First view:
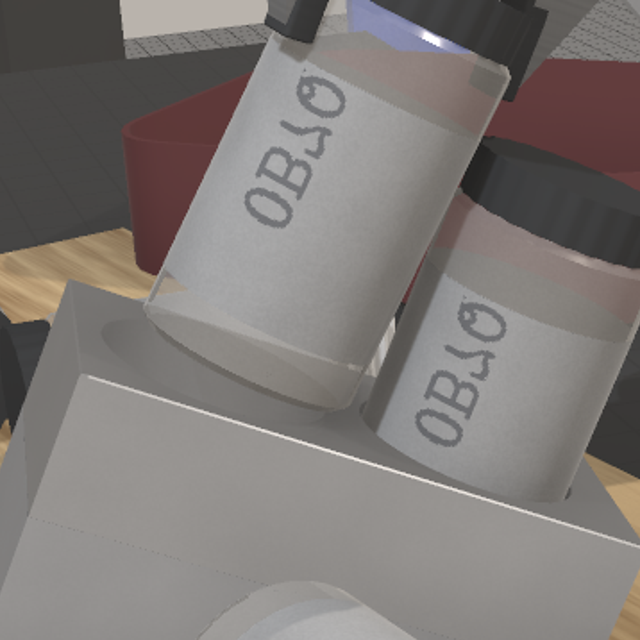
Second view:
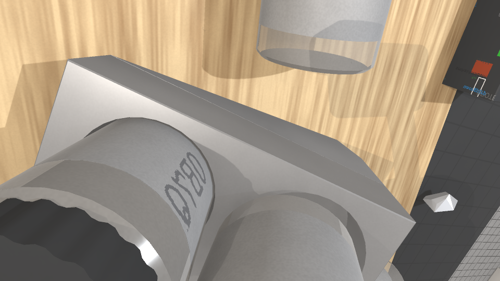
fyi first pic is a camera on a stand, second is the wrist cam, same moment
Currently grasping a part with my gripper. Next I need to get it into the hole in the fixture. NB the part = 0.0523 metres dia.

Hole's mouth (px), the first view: (214, 369)
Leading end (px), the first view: (244, 361)
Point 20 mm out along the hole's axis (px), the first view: (244, 290)
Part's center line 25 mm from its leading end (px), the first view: (291, 265)
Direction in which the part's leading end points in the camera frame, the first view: [-0.44, 0.88, 0.18]
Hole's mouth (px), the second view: (294, 256)
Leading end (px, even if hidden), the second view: (282, 256)
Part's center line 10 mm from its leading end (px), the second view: (281, 273)
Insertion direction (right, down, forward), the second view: [0.03, -0.28, 0.96]
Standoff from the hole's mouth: 4.1 mm
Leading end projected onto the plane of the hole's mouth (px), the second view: (282, 249)
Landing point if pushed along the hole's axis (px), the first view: (238, 378)

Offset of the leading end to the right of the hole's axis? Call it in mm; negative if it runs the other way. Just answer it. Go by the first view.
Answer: +5.7

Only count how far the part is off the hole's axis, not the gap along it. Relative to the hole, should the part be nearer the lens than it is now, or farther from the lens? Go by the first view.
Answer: Nearer

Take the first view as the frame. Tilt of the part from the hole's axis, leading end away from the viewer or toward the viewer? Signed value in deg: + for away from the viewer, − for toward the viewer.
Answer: -4

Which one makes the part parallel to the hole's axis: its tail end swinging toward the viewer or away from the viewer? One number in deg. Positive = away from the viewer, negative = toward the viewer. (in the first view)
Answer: -4

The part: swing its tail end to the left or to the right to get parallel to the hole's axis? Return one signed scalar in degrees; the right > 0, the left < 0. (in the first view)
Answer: -5

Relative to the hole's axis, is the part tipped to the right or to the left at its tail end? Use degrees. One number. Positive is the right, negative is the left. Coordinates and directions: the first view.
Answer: +5
